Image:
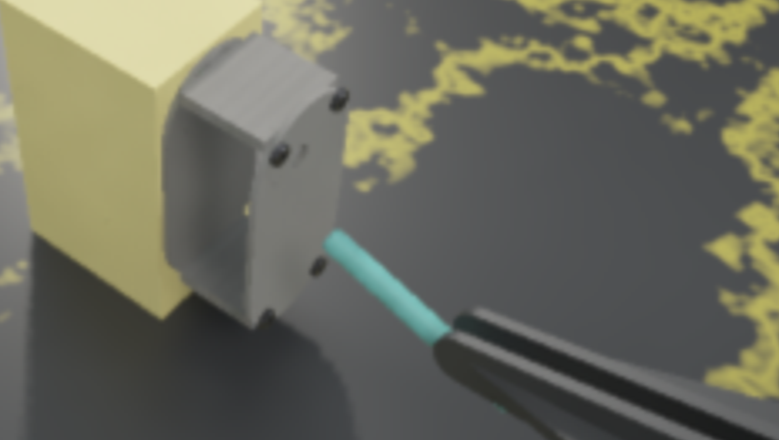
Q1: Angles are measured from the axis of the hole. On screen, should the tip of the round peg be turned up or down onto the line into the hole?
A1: down

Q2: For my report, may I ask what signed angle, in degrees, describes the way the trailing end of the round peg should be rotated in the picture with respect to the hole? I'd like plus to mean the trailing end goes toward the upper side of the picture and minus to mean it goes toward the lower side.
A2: +11°

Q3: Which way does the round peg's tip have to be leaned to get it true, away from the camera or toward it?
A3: Away

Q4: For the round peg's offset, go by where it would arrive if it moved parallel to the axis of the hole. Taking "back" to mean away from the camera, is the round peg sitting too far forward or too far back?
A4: too far back

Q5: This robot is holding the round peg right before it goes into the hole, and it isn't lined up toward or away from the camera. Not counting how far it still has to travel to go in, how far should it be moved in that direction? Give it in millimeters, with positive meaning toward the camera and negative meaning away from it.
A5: +4.5 mm

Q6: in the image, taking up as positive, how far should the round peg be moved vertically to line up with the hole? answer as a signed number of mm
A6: +10.1 mm

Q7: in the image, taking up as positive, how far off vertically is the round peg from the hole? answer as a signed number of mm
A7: -10.1 mm
